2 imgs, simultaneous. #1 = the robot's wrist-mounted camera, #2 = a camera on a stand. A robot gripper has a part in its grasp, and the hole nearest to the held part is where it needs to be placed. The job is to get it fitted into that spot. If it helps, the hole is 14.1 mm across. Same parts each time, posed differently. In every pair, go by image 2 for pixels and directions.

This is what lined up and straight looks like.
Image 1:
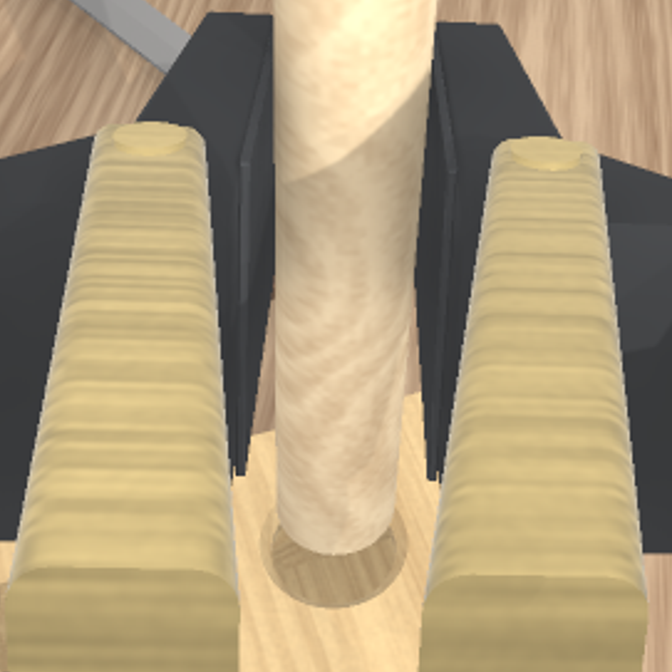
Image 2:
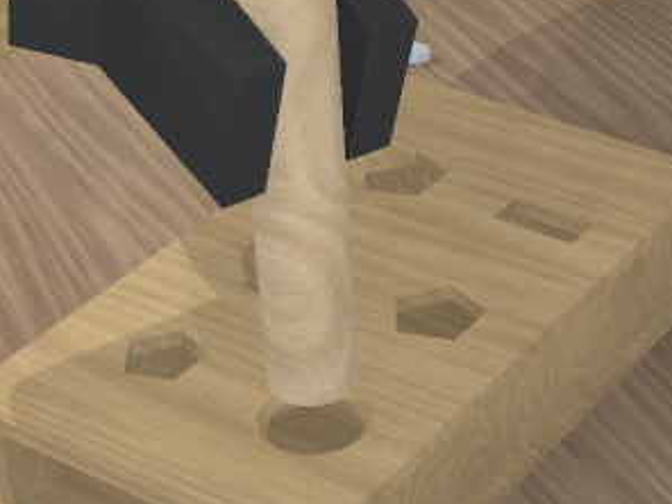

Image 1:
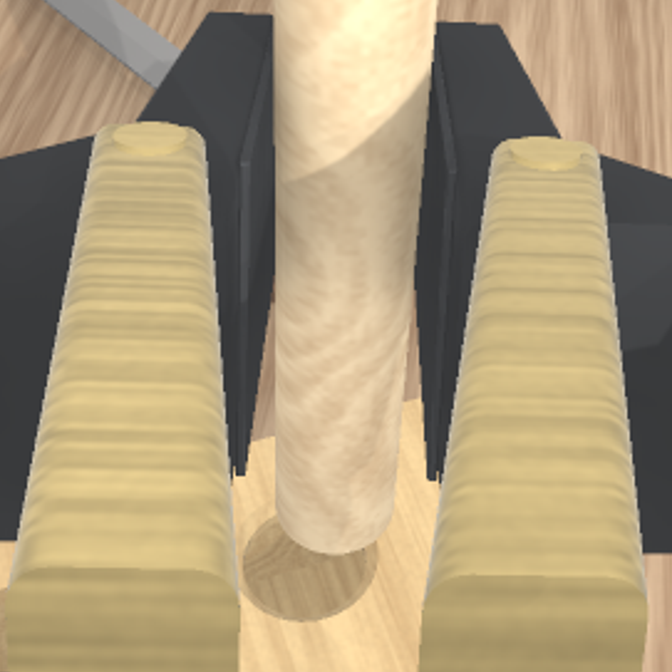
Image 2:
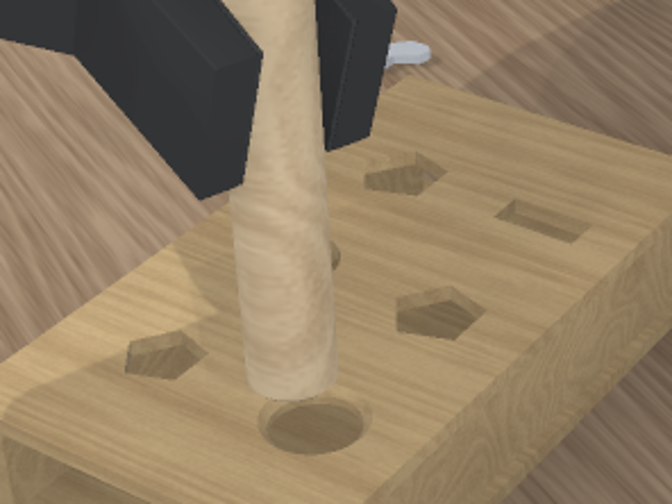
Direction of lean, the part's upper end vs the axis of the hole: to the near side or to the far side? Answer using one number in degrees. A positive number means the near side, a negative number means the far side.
0.0
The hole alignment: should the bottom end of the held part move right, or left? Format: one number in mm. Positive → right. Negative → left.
2.7
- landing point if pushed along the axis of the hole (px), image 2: (297, 427)
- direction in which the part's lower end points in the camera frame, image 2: [0.01, 0.83, 0.55]
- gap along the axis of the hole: 8.8 mm

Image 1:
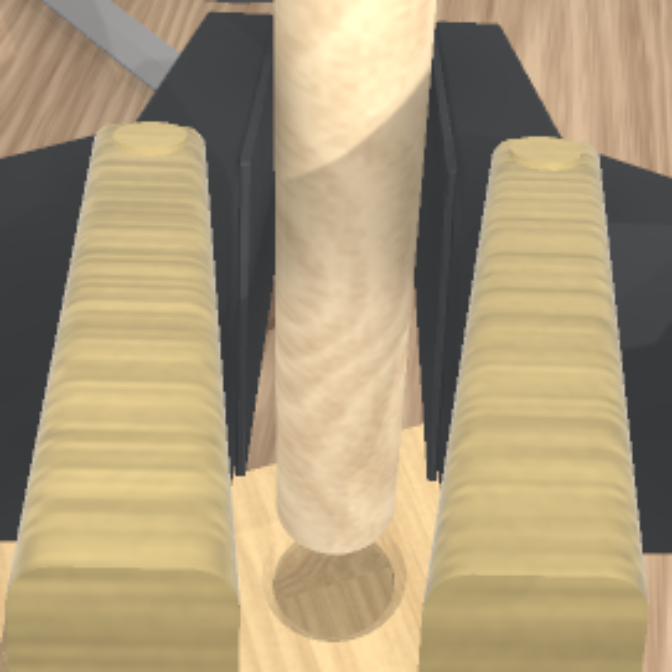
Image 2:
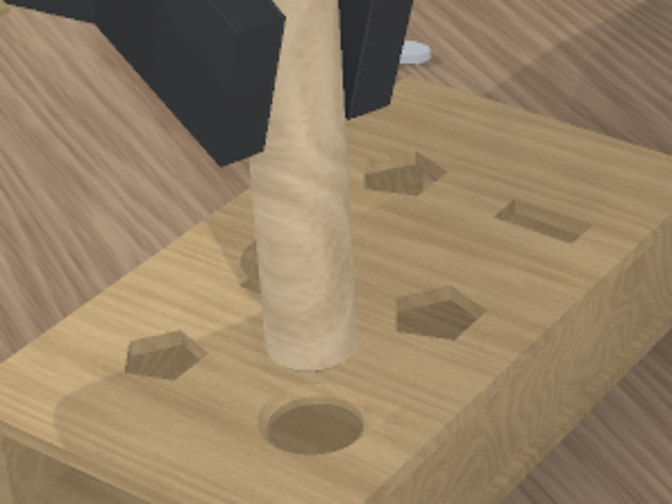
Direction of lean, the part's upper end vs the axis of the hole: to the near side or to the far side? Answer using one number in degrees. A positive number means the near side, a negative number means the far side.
-0.1
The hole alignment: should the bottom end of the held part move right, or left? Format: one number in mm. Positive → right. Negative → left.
-0.3
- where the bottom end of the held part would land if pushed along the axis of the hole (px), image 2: (316, 418)
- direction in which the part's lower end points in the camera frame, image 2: [0.01, 0.84, 0.55]
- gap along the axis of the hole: 12.5 mm

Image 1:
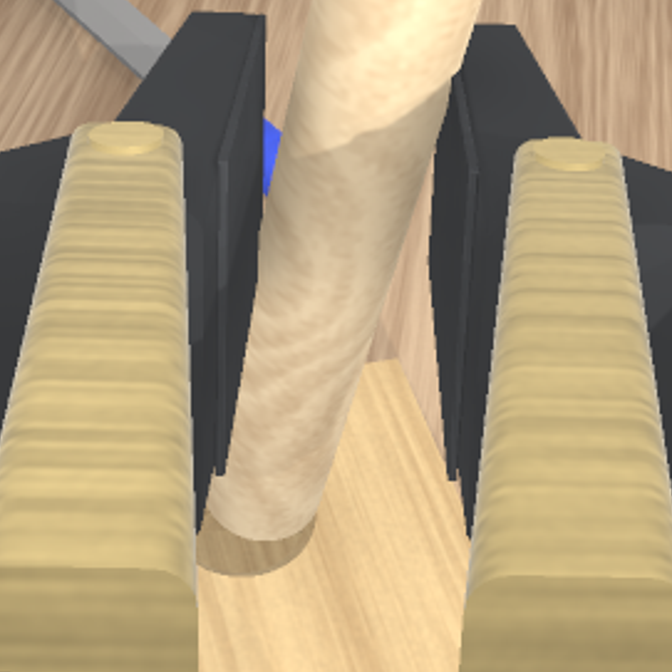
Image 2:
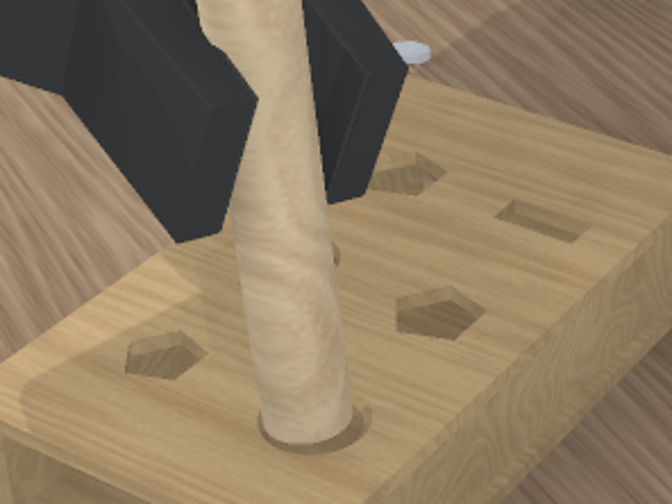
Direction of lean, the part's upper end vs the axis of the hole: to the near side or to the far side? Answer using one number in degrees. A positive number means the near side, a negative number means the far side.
-0.8
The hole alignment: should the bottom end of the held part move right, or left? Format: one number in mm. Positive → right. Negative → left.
1.0
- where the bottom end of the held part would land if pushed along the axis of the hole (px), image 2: (308, 428)
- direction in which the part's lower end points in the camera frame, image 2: [0.06, 0.84, 0.54]
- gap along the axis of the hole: 1.2 mm

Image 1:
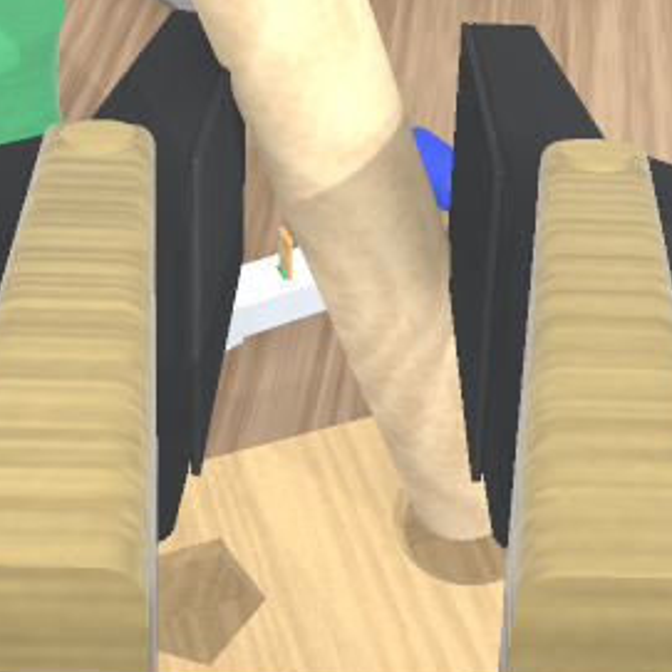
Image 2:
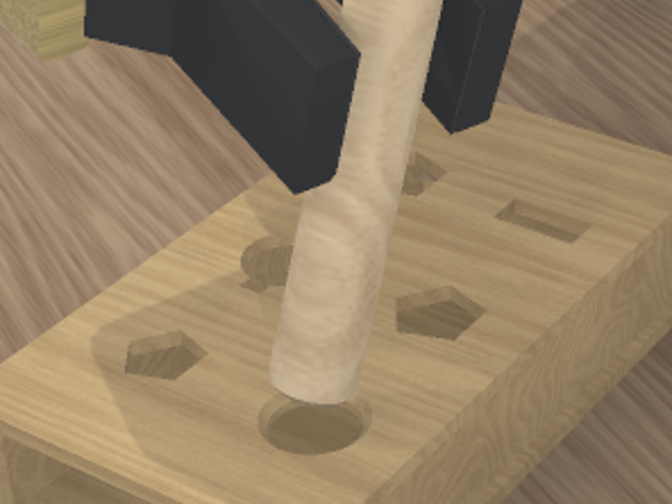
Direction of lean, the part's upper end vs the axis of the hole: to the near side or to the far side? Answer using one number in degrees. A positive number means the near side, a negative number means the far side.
-10.1
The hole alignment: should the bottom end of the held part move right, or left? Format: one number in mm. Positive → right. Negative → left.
0.2
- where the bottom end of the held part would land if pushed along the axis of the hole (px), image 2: (313, 417)
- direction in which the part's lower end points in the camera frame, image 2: [-0.22, 0.91, 0.36]
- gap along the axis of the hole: 5.3 mm

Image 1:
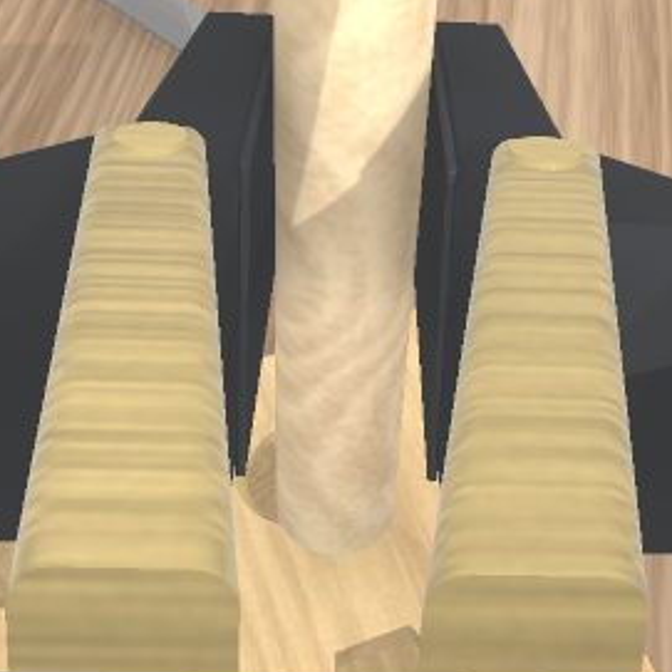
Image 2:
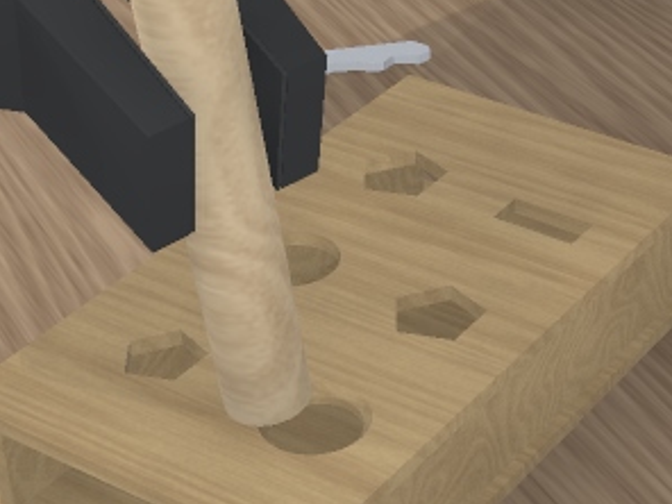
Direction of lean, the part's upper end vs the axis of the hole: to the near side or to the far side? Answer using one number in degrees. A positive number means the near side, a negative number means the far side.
3.5
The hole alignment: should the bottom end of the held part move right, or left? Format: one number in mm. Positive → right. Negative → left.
6.5
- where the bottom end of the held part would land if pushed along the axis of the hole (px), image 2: (269, 405)
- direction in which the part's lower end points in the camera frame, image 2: [0.09, 0.79, 0.61]
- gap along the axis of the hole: 0.7 mm
